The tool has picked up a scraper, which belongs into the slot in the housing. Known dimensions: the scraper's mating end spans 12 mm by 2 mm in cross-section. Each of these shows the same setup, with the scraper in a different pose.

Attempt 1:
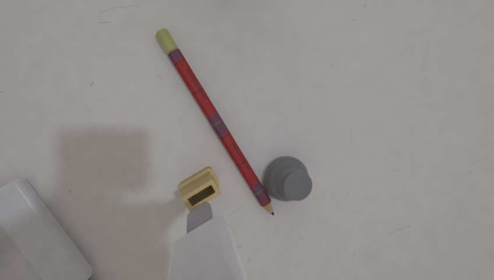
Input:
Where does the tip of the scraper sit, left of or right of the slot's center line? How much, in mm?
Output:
Left, 2 mm
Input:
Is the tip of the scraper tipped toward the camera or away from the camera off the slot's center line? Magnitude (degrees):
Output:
Toward, 1°
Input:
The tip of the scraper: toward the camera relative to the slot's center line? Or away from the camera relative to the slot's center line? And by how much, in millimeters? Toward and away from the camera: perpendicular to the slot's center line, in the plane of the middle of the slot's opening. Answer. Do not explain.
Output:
Away, 1 mm
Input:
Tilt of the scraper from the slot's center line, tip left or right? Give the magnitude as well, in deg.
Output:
Right, 1°
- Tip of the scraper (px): (198, 205)
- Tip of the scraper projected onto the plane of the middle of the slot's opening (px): (197, 198)
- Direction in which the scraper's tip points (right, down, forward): [-0.19, -0.09, 0.98]

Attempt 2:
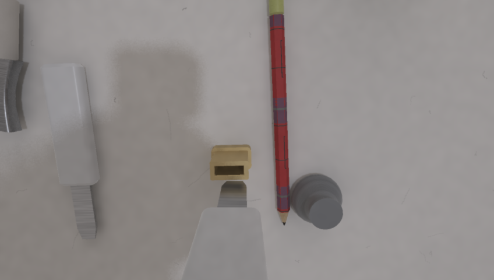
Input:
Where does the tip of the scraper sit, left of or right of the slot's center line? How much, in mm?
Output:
Right, 4 mm
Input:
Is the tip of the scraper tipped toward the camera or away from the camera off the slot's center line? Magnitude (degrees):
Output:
Toward, 1°
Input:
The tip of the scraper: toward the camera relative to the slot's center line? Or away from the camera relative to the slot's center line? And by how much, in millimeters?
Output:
Away, 4 mm
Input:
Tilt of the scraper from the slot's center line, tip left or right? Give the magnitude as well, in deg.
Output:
0°
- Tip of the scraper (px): (234, 181)
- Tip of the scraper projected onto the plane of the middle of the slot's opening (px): (234, 179)
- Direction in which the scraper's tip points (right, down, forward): [0.00, -0.21, 0.98]

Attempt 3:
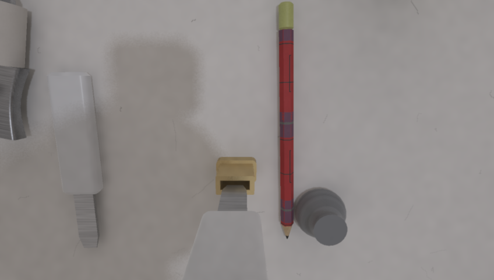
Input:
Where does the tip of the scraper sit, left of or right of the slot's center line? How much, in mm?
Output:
0 mm
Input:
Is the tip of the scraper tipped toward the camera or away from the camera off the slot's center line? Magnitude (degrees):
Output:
0°
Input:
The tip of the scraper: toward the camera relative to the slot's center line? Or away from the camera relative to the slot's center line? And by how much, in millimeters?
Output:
0 mm
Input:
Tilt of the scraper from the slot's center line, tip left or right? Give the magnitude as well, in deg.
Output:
0°
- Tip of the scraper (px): (234, 186)
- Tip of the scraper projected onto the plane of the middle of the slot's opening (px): (235, 185)
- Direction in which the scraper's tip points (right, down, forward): [0.00, -0.19, 0.98]

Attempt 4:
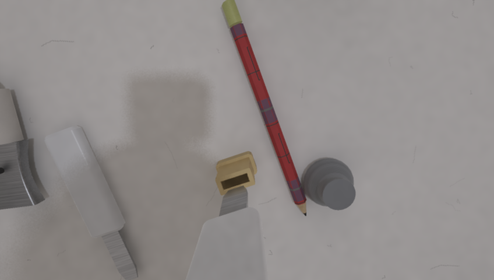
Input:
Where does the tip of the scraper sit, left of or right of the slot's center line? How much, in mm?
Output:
Right, 1 mm
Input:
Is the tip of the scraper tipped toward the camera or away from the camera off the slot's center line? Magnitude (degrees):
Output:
Away, 1°
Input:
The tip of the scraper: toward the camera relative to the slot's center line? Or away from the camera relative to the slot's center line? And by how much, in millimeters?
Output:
Away, 1 mm
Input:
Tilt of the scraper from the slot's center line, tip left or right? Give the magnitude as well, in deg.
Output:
0°
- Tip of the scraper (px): (236, 188)
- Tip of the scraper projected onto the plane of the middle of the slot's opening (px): (236, 183)
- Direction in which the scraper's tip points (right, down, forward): [0.01, -0.18, 0.98]

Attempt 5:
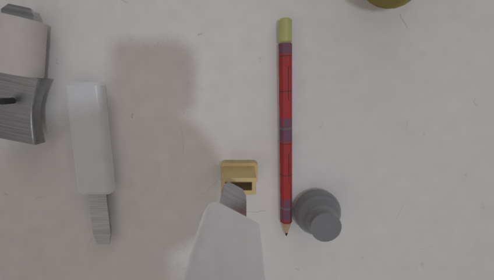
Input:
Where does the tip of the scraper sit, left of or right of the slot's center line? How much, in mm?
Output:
Left, 2 mm
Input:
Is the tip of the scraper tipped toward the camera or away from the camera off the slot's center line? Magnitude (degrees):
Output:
0°
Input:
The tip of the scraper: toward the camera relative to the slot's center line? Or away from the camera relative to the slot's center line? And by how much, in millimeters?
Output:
Toward, 5 mm
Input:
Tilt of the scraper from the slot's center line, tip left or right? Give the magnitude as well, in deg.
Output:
0°
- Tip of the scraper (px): (234, 185)
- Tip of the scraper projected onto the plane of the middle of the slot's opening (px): (235, 177)
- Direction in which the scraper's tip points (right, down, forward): [0.00, -0.19, 0.98]
